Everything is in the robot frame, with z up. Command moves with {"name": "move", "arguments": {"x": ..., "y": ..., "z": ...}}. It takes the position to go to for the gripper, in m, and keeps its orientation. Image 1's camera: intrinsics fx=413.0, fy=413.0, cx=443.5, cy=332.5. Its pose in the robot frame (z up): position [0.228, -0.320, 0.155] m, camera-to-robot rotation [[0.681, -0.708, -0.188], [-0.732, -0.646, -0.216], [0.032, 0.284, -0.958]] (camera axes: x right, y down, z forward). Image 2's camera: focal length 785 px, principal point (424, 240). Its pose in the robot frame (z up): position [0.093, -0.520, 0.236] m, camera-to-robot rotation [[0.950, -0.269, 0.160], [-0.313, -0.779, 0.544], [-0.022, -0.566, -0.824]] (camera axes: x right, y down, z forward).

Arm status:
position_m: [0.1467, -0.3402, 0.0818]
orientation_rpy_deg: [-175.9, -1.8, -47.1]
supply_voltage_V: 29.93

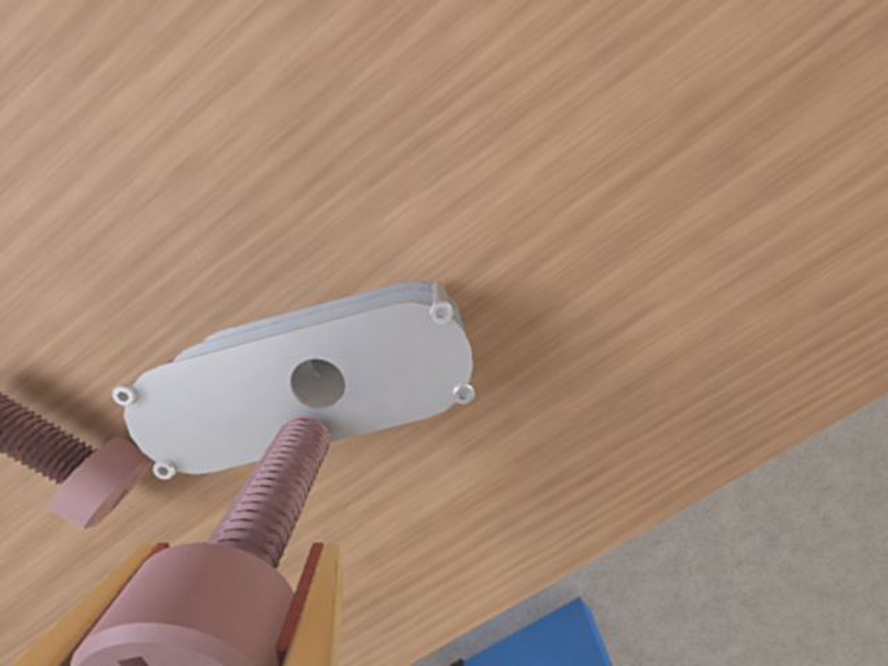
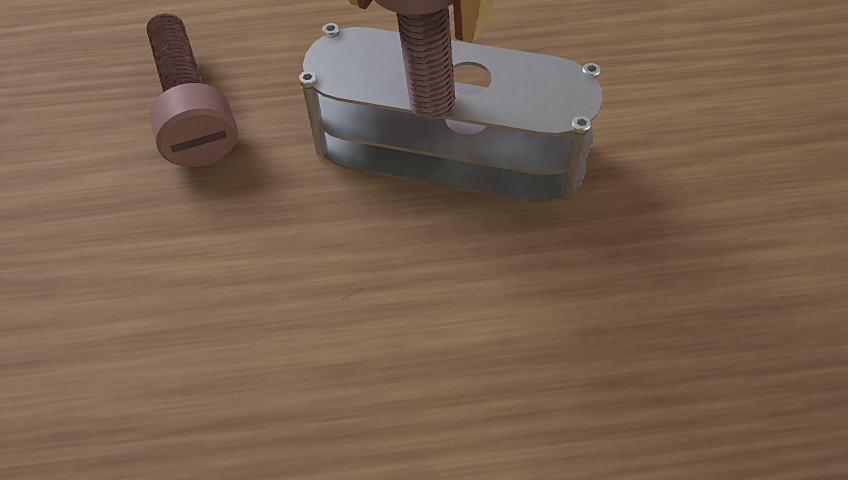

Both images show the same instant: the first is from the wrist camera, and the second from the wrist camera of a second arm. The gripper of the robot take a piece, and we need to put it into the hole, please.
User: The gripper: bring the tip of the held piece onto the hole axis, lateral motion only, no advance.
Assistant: {"name": "move", "arguments": {"x": 0.1628, "y": -0.3321, "z": 0.0818}}

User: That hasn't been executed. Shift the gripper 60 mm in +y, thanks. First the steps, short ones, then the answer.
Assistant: Now at [0.1467, -0.3402, 0.0818]
Move by [0.0000, 0.0600, 0.0000]
x: 0.1467 + 0.0000 = 0.1467
y: -0.3402 + 0.0600 = -0.2802
z: 0.0818 + 0.0000 = 0.0818
Answer: {"name": "move", "arguments": {"x": 0.1467, "y": -0.2802, "z": 0.0818}}
